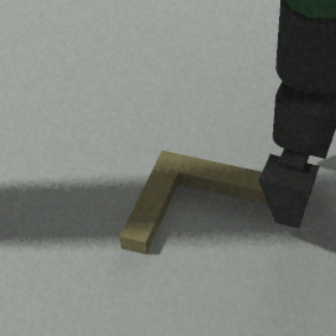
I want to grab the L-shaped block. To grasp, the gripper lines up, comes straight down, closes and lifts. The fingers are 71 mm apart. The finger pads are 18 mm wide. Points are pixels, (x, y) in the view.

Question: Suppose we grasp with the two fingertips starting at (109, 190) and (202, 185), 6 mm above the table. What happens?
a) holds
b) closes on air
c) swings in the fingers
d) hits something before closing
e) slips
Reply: d
